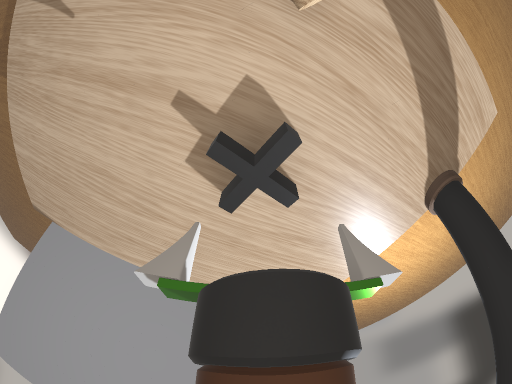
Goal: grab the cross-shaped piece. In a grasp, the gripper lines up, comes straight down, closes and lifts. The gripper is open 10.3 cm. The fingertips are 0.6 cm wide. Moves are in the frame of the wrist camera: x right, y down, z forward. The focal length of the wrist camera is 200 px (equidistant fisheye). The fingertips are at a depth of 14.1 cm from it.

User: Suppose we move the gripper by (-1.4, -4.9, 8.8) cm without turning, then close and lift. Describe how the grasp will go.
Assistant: It's held firmly, and lifts cleanly.

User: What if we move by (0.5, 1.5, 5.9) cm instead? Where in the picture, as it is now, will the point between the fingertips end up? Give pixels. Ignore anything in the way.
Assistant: (271, 230)

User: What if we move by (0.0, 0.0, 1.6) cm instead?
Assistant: (269, 223)

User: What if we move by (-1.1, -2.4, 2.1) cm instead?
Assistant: (255, 193)

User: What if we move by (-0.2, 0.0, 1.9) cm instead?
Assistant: (266, 222)

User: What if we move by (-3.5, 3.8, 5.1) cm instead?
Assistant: (232, 255)

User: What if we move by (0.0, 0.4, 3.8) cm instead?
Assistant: (267, 224)

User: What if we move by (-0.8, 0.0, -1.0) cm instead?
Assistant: (260, 229)

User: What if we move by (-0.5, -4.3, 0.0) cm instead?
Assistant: (263, 166)
